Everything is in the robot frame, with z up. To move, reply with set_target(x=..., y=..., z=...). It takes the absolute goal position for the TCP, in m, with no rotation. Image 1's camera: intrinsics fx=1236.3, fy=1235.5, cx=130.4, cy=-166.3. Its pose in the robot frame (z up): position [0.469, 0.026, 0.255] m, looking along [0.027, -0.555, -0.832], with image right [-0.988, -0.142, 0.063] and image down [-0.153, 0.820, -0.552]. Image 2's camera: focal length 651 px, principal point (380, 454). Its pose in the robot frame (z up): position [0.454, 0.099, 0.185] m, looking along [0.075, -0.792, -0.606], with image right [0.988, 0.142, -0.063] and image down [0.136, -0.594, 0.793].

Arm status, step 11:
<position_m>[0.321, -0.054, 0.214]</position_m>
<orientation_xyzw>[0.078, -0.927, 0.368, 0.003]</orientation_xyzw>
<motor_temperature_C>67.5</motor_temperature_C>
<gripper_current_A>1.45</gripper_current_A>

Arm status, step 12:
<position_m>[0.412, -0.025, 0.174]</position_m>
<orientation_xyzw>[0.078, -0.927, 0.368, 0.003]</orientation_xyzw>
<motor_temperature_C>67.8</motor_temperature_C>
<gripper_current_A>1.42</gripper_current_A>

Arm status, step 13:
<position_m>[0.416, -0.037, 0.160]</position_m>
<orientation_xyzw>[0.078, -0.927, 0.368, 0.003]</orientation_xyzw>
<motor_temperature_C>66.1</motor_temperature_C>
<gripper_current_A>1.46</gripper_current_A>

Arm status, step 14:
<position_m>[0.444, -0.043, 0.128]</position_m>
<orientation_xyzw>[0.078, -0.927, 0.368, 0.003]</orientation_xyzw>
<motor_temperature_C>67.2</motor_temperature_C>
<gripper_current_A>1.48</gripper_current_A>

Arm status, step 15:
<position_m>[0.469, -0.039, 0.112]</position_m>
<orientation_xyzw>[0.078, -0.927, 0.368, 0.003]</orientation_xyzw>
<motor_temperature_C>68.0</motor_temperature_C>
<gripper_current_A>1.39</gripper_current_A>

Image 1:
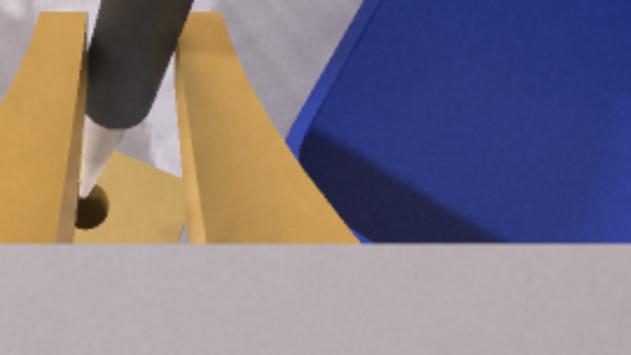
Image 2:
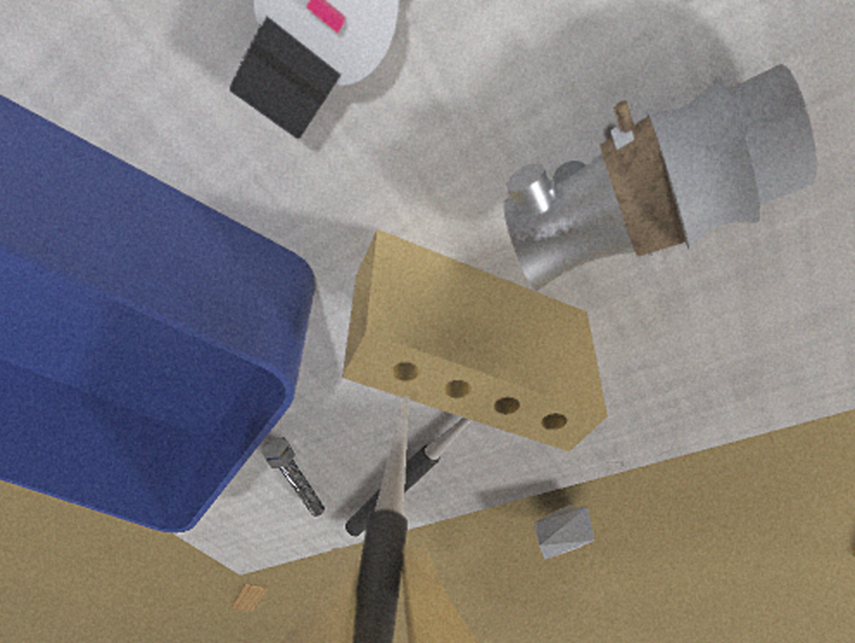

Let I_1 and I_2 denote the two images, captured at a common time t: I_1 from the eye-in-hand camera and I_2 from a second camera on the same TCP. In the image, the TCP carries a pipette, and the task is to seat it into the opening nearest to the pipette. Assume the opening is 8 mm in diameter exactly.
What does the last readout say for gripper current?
1.39 A
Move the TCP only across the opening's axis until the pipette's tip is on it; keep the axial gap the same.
set_target(x=0.469, y=-0.041, z=0.112)
